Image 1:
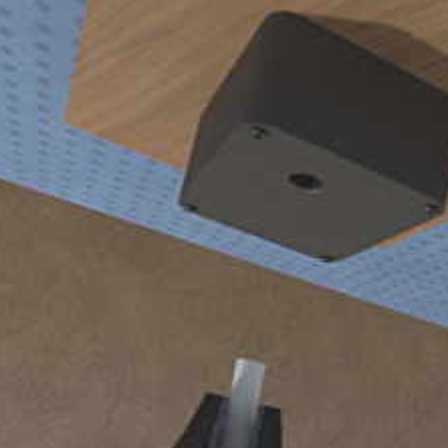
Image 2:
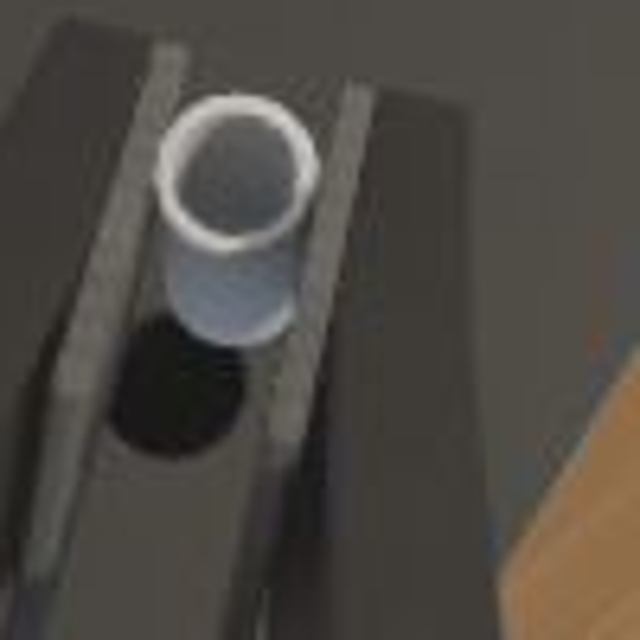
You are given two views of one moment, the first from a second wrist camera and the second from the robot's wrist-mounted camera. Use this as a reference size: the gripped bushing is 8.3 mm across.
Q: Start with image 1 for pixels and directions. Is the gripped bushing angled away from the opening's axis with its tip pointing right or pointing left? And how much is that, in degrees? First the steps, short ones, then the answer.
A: Tip at (251, 362)
20 mm back along its center line: (237, 429)
If it were straight, that would be at (236, 429)
The difference has a component of 1.6 px right
At about 3.47 px/mm, that's 1.6 / 3.47 = 0.5 mm
Its tail end leans asin(0.5 / 20) = 1° that way, so its tip points left
Final answer: 1 degree left
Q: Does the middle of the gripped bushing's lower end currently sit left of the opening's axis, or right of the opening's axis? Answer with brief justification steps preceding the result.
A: Tip at (251, 362), opening at (305, 182)
Gap along the axis ≈ 59.3 mm
Pushed straight in, it lands at (294, 178)
Its miss has a component of 12.2 px left
Scale that way ≈ 3.23 px/mm
Offset = 12.2 / 3.23 = 3.8 mm
Final answer: Left
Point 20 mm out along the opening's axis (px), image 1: (292, 242)
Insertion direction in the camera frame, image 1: [0.21, -0.96, 0.17]
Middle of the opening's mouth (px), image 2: (171, 384)
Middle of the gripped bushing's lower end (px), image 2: (236, 275)
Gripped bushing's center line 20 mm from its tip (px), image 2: (235, 212)
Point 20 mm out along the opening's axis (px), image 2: (172, 346)
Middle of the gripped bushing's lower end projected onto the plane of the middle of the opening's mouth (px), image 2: (219, 402)
